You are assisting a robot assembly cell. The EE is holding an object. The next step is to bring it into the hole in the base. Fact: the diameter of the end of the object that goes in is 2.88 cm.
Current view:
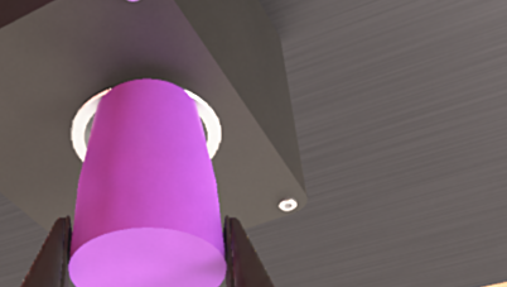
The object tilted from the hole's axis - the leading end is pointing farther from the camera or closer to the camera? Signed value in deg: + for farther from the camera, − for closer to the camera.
-1
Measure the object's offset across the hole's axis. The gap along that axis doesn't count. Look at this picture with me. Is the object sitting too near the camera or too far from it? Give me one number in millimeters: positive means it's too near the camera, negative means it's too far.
+9.3 mm
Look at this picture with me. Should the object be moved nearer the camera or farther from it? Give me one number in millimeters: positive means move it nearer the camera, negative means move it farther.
-9.3 mm
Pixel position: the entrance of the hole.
[146, 139]
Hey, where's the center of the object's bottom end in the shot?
[146, 116]
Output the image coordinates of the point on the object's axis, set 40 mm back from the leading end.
[147, 268]
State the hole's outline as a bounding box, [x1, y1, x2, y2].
[84, 94, 207, 178]
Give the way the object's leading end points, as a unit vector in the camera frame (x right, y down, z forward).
[0.00, -0.80, 0.59]
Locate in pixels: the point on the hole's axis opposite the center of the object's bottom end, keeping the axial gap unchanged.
[145, 144]
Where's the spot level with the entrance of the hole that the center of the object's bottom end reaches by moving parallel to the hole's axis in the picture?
[146, 111]
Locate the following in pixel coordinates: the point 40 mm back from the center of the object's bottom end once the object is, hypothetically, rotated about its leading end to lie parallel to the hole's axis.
[146, 266]
